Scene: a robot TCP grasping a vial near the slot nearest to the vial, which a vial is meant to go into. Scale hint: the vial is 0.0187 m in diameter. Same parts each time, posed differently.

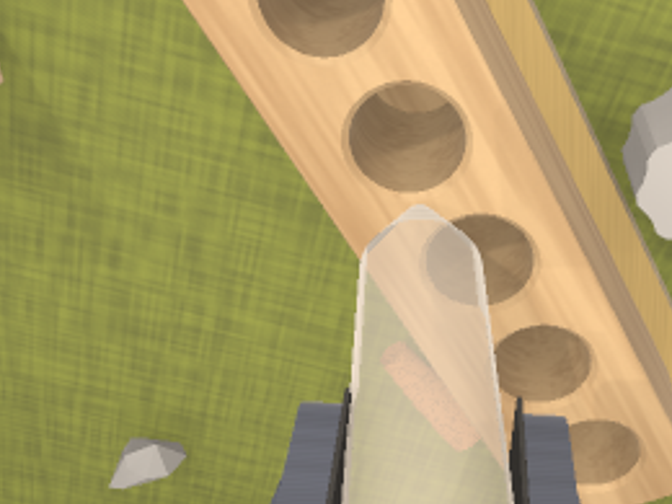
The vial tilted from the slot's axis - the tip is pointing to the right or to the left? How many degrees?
Left, 3°
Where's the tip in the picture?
[419, 216]

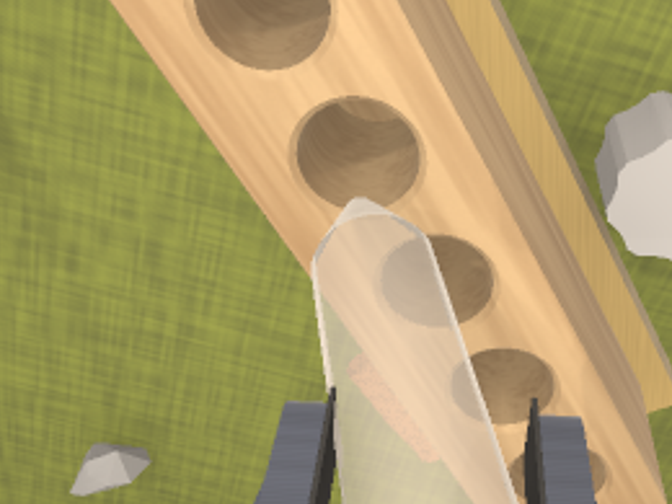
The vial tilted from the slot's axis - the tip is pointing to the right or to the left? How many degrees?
Left, 13°
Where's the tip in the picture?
[359, 209]

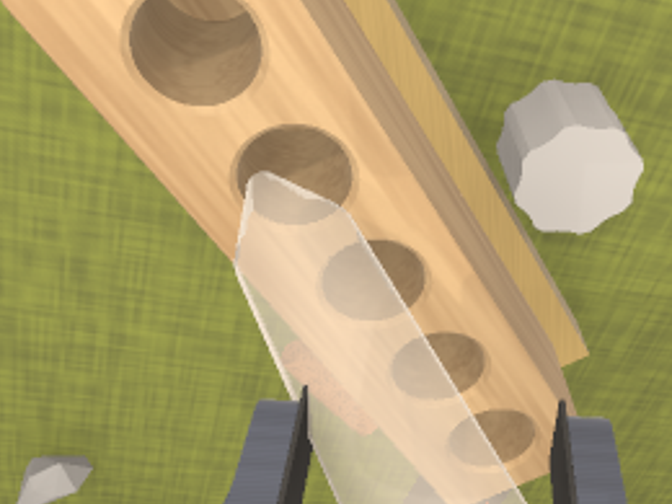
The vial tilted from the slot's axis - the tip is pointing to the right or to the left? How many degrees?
Left, 18°
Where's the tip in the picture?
[261, 183]

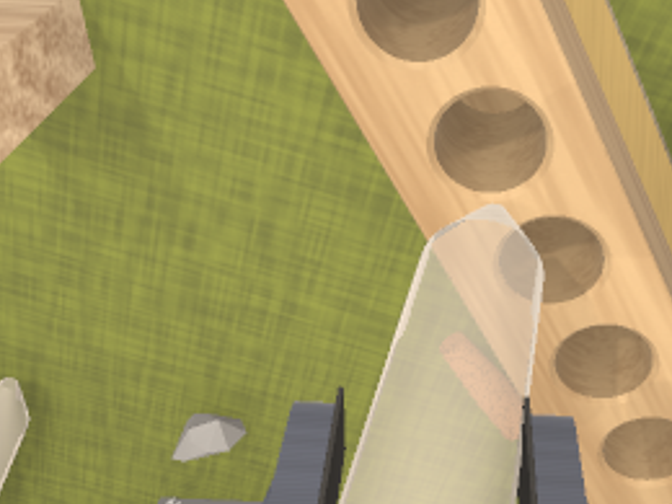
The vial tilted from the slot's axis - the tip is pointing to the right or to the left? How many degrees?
Right, 5°
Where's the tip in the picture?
[493, 215]

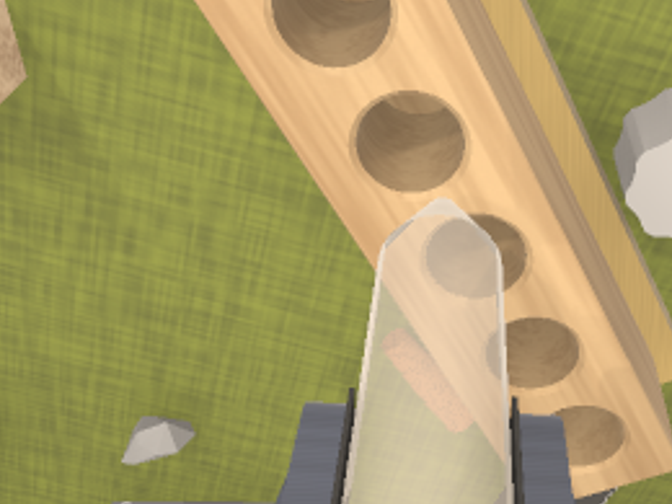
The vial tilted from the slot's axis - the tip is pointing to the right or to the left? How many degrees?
0°
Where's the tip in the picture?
[442, 209]

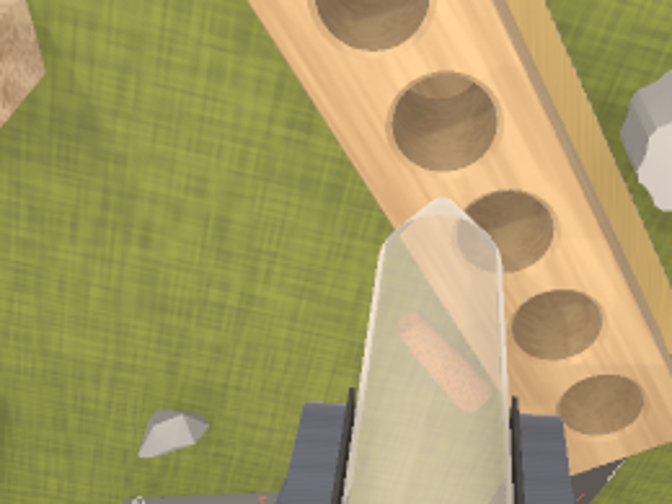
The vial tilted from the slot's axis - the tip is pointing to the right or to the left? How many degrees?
Right, 3°
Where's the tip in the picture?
[442, 209]
